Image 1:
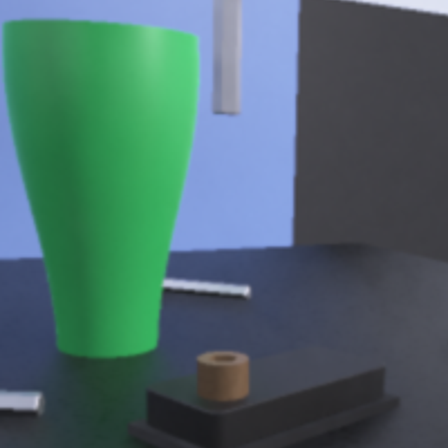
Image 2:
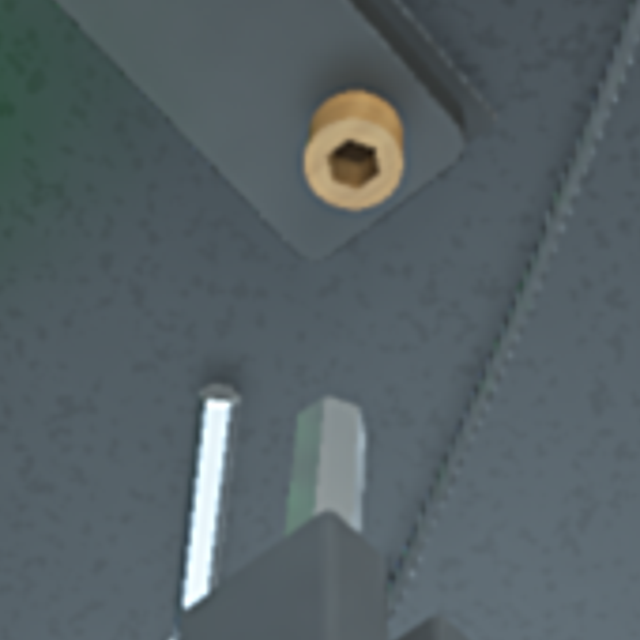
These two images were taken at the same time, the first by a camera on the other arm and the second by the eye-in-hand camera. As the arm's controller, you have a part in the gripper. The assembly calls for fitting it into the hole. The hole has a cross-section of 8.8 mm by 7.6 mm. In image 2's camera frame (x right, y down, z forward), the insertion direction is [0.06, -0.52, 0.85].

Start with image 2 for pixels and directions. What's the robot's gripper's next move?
It's lined up and straight, so guide it straight in.
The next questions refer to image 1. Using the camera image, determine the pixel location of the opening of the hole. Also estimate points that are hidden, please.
[223, 358]
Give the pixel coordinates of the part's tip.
[226, 114]
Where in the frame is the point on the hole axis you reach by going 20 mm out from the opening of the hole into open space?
[223, 291]
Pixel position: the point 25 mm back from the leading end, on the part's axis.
[227, 20]
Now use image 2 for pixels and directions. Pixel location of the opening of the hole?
[353, 164]
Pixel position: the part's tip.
[331, 422]
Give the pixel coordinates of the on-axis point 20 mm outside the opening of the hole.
[348, 223]
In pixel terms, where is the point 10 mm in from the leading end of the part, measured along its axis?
[327, 474]
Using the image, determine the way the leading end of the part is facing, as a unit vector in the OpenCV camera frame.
[0.06, -0.52, 0.85]
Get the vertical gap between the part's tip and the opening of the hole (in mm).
70.2 mm
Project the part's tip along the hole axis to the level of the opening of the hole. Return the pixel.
[352, 164]
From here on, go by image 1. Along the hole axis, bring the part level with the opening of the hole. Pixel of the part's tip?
[223, 358]
